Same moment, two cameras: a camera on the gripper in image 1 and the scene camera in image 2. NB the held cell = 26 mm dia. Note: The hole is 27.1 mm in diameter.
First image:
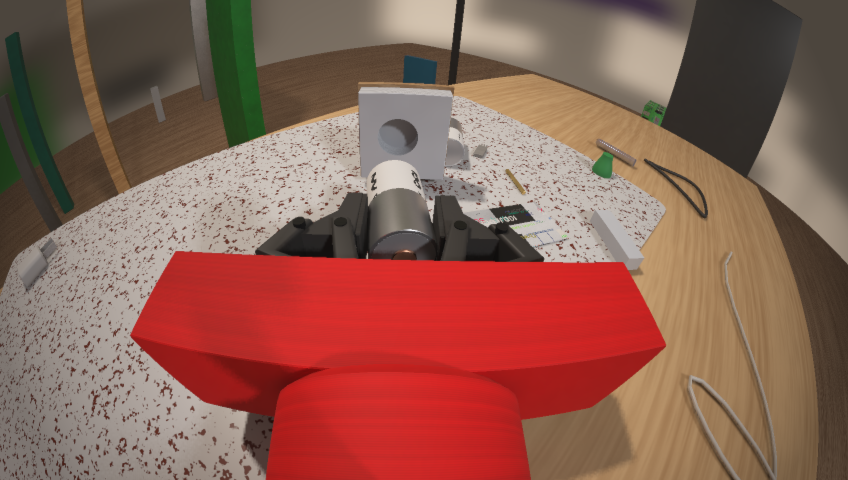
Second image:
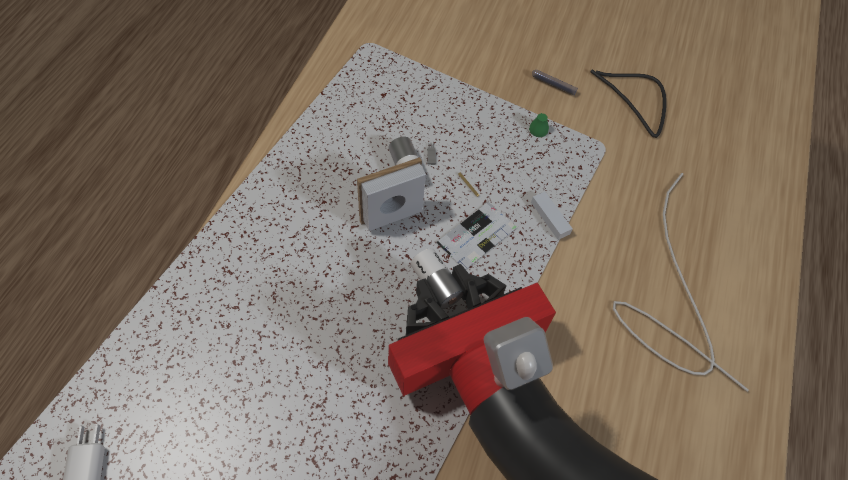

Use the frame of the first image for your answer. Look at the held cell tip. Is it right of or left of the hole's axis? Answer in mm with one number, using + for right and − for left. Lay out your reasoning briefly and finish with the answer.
Leading end at (393, 183), hole at (397, 137)
Gap along the axis ≈ 66.4 mm
Pushed straight in, it lands at (397, 130)
Its miss has a component of 0.7 px left
Scale that way ≈ 1.51 px/mm
Offset = 0.7 / 1.51 = 0.5 mm
Final answer: -0.5
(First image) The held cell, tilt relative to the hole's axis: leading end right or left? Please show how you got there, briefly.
Leading end at (393, 183)
30 mm back along its center line: (398, 222)
If it were straight, that would be at (390, 222)
The difference has a component of 8.3 px right
At about 2.45 px/mm, that's 8.3 / 2.45 = 3.4 mm
Its rear end leans asin(3.4 / 30) = 7° that way, so its leading end points left
Final answer: left
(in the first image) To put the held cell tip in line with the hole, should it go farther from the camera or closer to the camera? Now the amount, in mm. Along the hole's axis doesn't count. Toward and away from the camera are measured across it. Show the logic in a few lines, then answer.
The first image: leading end at (393, 183), hole at (397, 137)
The second image: leading end at (422, 257), hole at (392, 204)
Let g be the gap along the axis, d the offset away from the first image's camera, and s the offset to the right in the first image
s ≈ -0.4 mm
In the first image it looks 22.1 mm out along the axis: 0.4 g + 0.91 d = 22.1
In the second image it looks 54.7 mm out along the axis: 0.86 g + 0.48 d + 0.16 s = 54.7
Solving: g = 66.4 mm, d = -4.9 mm
Final answer: farther, 4.9 mm
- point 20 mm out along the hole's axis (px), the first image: (396, 150)
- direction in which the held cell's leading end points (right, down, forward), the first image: [-0.15, -0.67, 0.72]
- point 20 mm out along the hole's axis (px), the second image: (401, 220)
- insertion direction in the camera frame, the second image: [-0.42, -0.79, 0.44]
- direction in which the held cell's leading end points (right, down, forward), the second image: [-0.52, -0.75, 0.41]
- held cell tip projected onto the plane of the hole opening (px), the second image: (392, 201)
